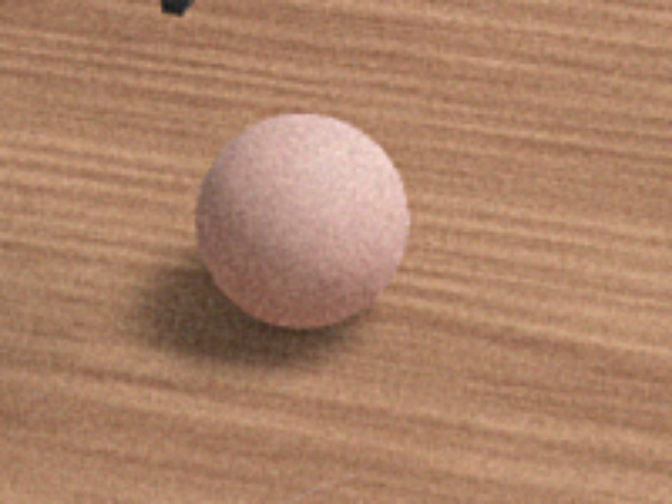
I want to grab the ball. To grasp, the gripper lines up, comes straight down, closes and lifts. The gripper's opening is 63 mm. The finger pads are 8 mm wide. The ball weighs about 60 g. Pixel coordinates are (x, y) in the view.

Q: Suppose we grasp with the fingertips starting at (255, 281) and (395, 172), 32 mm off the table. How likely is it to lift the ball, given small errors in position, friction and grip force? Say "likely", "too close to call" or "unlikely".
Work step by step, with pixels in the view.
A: Way in: clear.
The fingers overlap it by 25 mm from their tips.
Width at the pads: 55 mm
Once gripped, the pads press on it about 15° from head-on.
Weight: about 60 g
Center of mass: (302, 220), 9 mm horizontally from the middle of where it's gripped
The pads can hold that.
Answer: likely
